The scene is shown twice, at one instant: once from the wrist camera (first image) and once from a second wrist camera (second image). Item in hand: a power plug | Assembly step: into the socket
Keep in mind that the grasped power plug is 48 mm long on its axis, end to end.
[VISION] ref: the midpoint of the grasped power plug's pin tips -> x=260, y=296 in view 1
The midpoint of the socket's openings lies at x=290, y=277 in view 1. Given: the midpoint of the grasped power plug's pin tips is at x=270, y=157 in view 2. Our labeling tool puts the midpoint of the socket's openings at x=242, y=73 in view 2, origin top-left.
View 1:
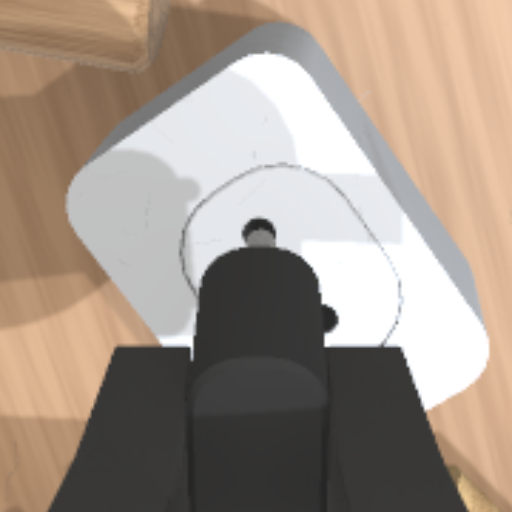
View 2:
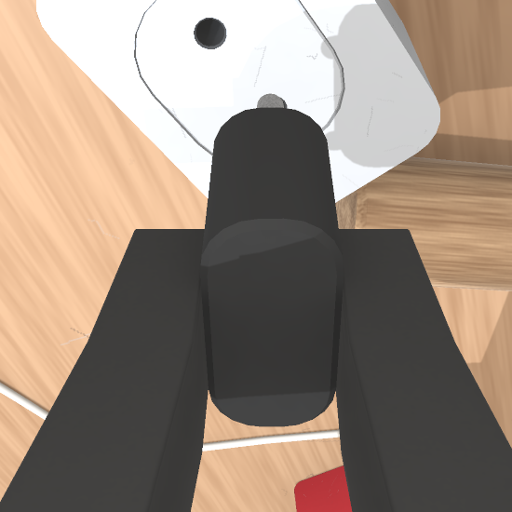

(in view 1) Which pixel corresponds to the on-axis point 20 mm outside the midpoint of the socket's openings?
x=283, y=322

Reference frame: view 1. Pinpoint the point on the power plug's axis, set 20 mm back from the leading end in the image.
x=259, y=362

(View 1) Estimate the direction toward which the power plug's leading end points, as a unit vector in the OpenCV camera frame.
[0.01, -0.44, 0.90]

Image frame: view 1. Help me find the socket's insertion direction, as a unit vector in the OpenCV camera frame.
[0.08, -0.34, 0.94]

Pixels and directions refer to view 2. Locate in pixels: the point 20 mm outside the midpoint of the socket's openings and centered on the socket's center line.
x=249, y=131

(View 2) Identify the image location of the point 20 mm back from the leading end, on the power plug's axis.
x=271, y=219

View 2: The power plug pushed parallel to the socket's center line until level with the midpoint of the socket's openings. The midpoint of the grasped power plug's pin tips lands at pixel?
x=261, y=95

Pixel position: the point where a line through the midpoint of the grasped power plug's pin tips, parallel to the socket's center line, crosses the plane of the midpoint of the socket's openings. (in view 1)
x=270, y=250

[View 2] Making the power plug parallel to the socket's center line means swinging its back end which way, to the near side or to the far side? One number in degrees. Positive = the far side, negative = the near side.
6

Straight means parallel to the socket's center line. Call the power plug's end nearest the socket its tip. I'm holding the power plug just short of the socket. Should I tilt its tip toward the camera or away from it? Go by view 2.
Toward the camera.

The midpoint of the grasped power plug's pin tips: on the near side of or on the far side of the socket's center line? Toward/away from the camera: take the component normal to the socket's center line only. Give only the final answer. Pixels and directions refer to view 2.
Far side

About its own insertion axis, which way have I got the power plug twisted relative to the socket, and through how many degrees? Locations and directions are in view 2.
Clockwise, through 36 degrees.

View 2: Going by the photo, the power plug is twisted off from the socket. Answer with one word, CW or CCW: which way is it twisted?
CW

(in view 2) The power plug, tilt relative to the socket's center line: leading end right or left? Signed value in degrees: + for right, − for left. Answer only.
4

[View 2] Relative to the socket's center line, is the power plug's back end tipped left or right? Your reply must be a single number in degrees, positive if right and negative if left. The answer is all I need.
-4

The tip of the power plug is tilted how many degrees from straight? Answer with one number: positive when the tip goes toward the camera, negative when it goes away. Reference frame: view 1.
+5°
